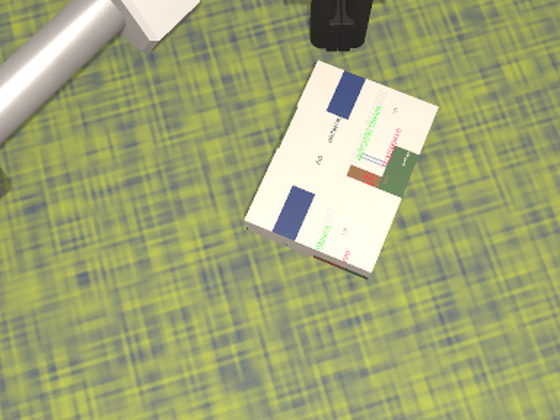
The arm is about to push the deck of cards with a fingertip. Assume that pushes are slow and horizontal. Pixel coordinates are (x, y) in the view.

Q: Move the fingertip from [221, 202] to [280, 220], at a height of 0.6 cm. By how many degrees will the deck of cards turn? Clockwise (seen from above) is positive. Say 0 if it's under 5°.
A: -23
